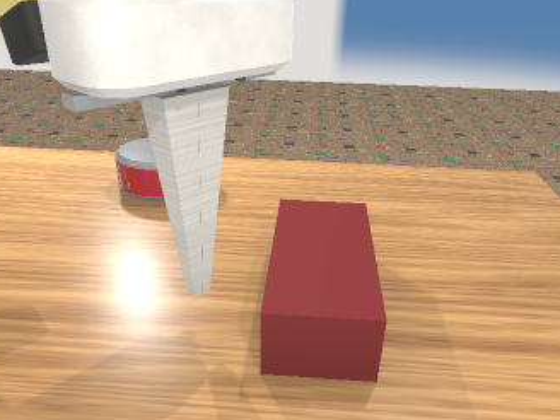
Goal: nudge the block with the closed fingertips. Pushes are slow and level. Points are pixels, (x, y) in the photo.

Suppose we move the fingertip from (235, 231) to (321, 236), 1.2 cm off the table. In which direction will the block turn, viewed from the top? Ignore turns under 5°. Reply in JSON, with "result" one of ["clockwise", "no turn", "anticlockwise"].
{"result": "clockwise"}
